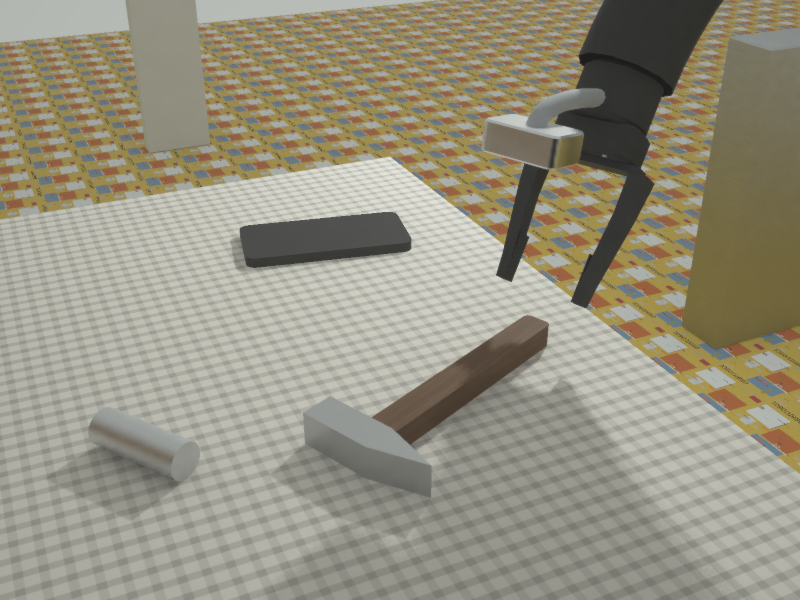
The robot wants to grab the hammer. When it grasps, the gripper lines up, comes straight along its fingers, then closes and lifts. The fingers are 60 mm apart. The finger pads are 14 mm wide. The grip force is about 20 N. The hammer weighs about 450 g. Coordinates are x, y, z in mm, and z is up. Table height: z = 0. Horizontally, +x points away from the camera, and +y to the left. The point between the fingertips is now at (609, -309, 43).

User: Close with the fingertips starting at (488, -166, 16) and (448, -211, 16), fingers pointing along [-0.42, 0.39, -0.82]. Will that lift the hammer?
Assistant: Yes.
